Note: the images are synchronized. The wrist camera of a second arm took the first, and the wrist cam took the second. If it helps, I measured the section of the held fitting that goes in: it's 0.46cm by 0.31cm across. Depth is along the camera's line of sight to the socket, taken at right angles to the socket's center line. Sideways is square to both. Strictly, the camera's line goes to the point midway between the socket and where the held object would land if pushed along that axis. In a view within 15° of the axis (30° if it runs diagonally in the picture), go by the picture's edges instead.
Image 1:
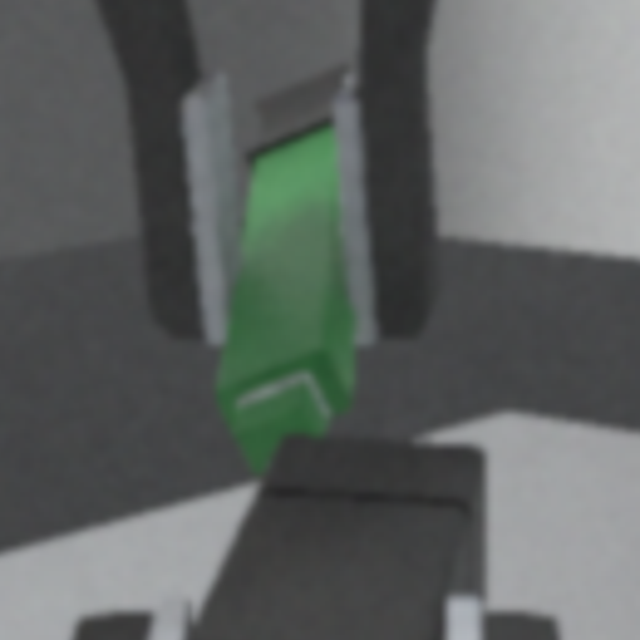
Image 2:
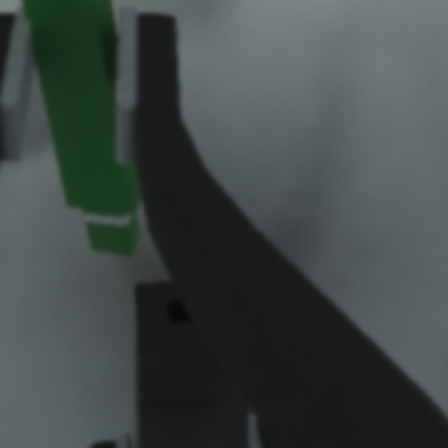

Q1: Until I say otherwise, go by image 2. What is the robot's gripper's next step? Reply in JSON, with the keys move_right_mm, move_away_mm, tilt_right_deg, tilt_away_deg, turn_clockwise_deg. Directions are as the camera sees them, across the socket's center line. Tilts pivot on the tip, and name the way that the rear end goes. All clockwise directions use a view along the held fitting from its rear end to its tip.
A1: {"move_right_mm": 7.6, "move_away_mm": 0.5, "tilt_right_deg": 9, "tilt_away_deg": 0, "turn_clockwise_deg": -24}
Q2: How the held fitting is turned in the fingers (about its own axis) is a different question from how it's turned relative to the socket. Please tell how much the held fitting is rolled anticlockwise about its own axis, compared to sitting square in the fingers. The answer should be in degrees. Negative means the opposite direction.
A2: -20
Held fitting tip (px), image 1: x=279, y=441
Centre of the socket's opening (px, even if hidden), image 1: x=384, y=518
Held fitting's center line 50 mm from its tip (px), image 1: x=310, y=164
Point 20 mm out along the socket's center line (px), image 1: x=437, y=371
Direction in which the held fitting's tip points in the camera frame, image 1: [0.02, 0.37, -0.93]
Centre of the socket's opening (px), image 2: x=191, y=311
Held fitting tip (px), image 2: x=116, y=244
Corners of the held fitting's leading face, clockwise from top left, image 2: x=101, y=231, x=142, y=236, x=132, y=257, x=90, y=251
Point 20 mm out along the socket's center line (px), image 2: x=193, y=148
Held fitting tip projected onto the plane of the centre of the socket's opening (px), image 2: x=117, y=313
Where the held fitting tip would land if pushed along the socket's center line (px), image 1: x=247, y=509
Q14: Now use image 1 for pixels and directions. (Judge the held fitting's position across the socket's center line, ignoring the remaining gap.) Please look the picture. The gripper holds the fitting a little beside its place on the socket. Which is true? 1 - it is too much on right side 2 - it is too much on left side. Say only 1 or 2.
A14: 2
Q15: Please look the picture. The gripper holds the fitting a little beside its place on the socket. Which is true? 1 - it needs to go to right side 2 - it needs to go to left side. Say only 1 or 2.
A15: 1
